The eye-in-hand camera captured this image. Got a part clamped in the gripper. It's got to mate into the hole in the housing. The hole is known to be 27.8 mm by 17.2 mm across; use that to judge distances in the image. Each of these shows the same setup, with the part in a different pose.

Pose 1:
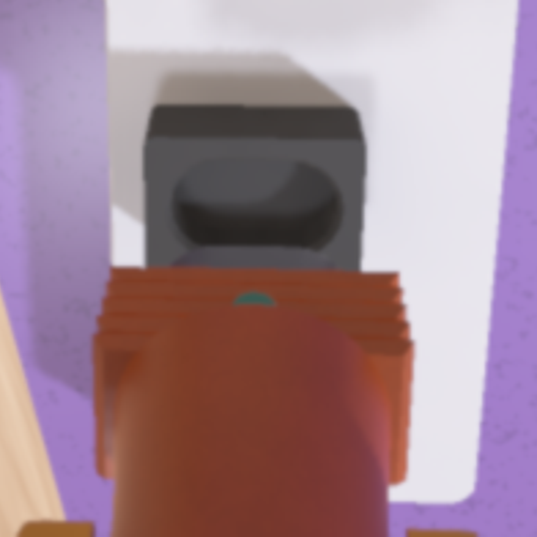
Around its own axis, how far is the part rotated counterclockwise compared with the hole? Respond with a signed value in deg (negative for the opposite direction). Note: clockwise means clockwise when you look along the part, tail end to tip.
0
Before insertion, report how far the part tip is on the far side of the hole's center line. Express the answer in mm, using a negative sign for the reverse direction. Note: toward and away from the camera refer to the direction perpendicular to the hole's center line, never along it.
-7.7
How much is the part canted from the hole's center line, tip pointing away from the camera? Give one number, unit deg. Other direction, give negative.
2
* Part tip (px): [254, 297]

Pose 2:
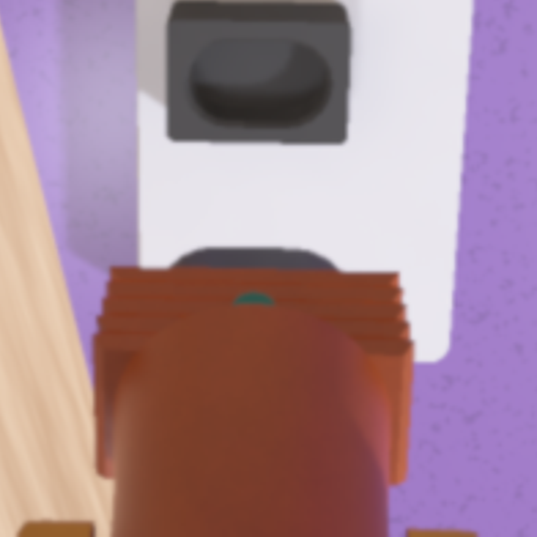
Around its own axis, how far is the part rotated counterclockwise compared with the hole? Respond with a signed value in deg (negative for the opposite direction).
0
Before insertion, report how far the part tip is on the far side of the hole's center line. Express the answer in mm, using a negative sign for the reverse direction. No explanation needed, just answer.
0.0
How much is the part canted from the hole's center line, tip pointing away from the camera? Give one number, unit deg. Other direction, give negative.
0
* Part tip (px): [254, 297]

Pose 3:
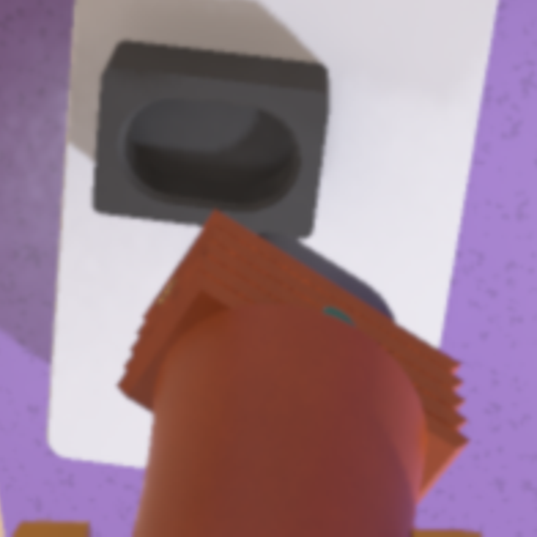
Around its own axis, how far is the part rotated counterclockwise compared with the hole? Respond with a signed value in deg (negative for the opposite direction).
-25
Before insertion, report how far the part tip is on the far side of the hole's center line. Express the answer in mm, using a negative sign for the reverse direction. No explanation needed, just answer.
4.2
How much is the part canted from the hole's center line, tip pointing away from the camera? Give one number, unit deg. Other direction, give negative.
0
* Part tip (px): [303, 304]

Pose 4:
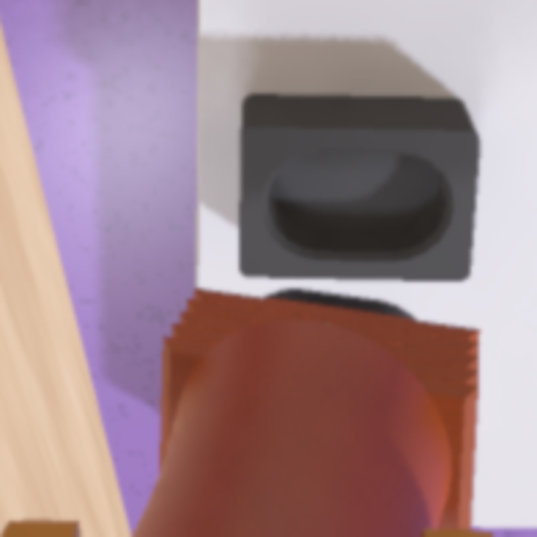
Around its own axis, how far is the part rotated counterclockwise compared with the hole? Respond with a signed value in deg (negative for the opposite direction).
0
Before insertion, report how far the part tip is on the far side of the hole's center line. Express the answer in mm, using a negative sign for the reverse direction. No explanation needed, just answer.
5.4
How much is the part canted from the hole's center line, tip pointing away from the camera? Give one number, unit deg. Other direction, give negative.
12
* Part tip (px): [338, 349]

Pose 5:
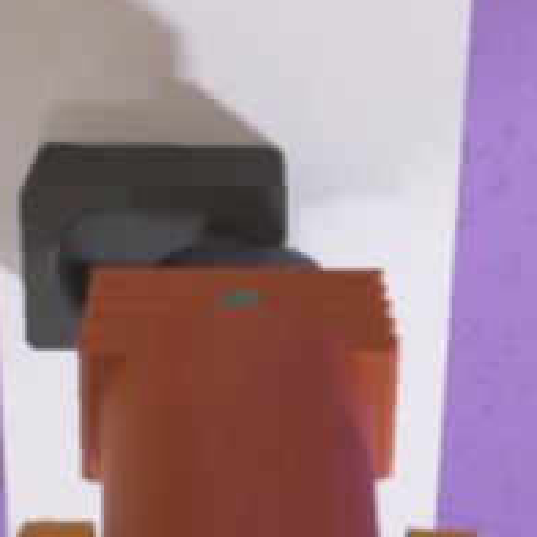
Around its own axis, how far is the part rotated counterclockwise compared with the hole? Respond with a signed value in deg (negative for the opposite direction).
0
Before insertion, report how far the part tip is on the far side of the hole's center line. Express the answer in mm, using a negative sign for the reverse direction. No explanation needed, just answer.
-1.5
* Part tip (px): [236, 297]

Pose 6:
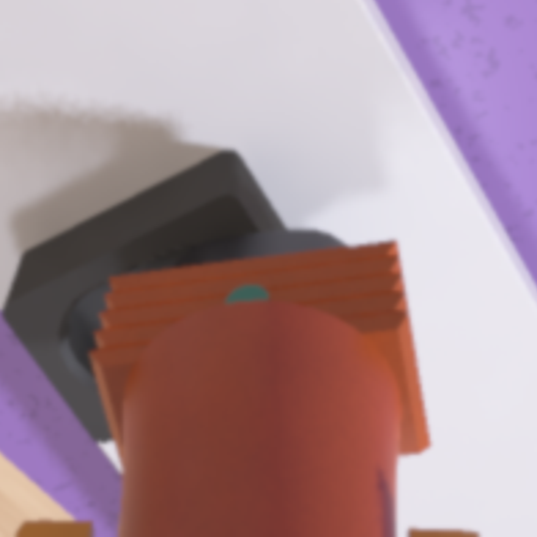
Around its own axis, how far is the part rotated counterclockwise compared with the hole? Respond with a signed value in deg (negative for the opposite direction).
-19
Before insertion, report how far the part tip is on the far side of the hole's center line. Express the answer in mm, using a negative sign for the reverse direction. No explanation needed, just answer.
-8.1
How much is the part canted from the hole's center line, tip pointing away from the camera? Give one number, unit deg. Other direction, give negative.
-2
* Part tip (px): [266, 282]

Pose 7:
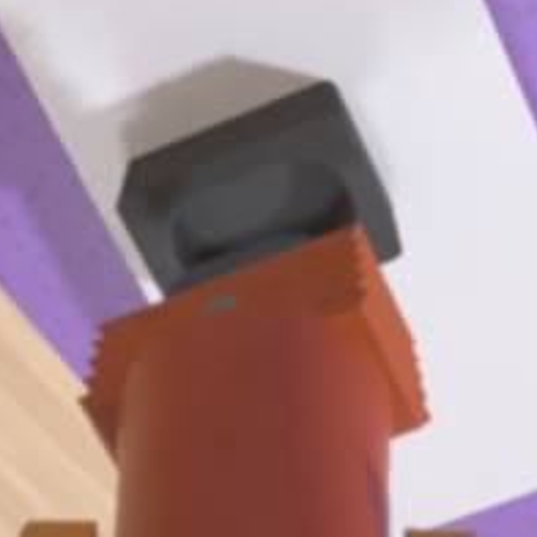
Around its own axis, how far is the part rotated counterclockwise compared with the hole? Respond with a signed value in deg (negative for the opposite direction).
0
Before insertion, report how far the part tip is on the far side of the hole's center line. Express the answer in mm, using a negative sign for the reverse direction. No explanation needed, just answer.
-0.4
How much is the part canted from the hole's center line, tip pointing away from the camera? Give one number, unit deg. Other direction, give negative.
0
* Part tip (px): [256, 298]
